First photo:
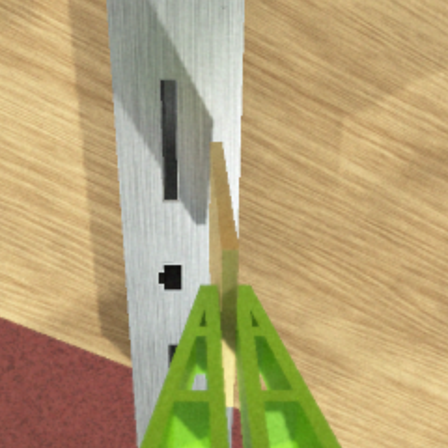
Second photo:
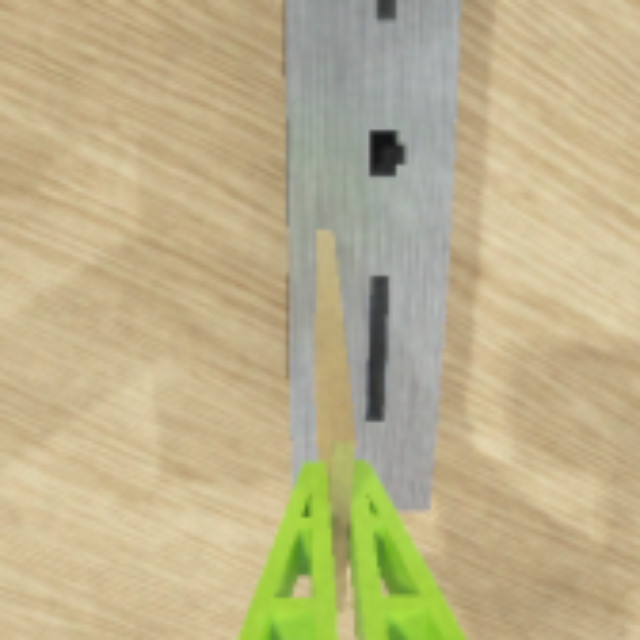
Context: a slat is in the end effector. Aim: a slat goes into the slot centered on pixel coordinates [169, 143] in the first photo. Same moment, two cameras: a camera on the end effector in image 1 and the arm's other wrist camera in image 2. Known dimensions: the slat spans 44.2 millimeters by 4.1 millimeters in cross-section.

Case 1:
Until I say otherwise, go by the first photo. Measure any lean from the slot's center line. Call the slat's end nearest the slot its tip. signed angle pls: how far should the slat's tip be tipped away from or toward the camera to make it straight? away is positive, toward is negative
-7°

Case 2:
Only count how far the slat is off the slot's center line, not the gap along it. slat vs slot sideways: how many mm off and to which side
15.7 mm, right

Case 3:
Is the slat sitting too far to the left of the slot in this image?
No

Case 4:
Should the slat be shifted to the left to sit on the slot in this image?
Yes

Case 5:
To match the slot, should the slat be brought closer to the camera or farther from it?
Closer

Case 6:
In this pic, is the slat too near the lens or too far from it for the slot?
Too far
